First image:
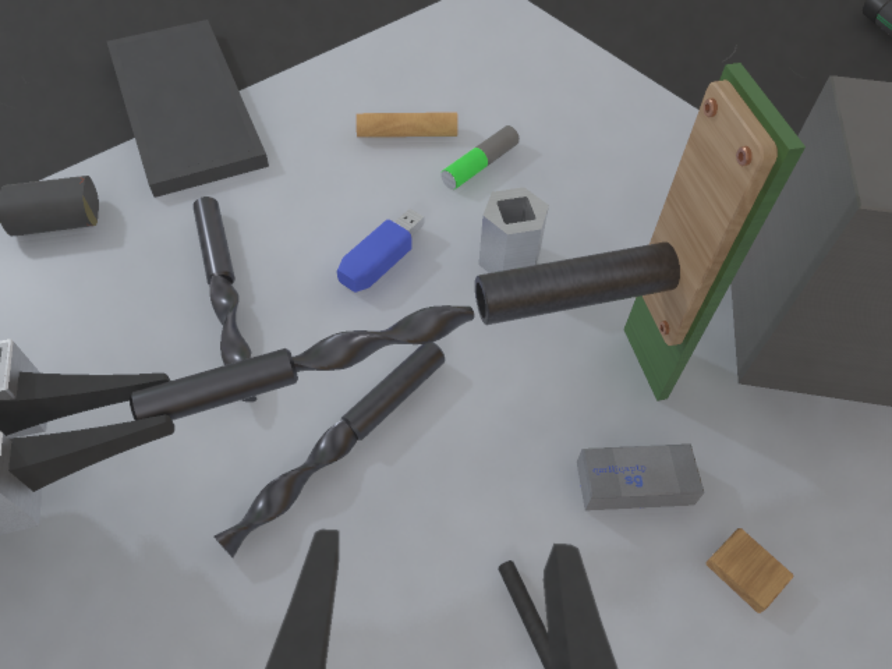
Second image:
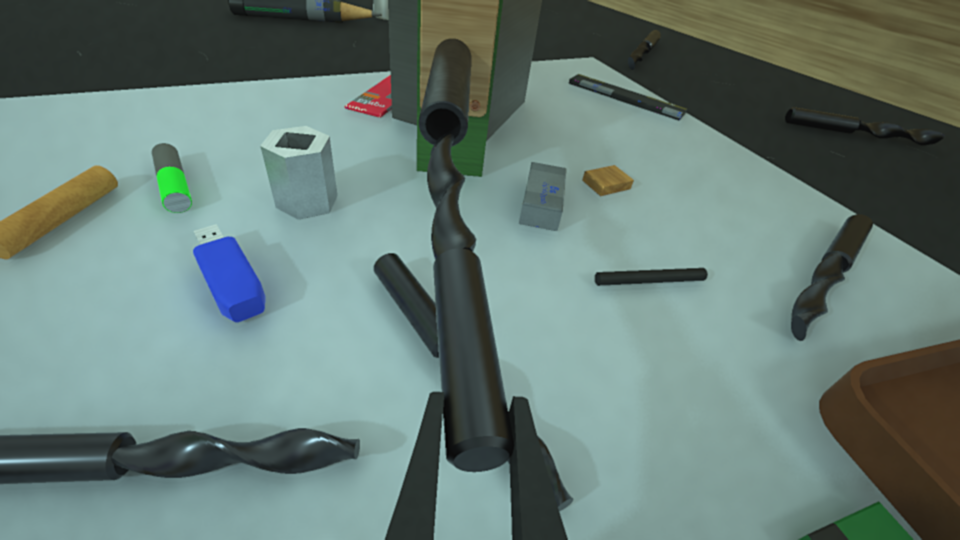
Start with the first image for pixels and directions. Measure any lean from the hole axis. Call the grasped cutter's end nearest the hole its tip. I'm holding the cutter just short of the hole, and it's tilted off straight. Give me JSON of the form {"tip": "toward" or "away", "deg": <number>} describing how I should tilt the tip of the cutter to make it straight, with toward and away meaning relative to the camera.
{"tip": "toward", "deg": 4.7}
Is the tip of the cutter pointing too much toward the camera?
No
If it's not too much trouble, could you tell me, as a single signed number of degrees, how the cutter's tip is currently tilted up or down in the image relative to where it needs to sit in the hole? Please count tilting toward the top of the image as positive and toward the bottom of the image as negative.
+5.6°
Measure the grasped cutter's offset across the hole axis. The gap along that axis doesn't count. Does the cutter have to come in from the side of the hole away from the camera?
Yes
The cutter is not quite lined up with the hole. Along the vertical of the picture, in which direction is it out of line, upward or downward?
Downward
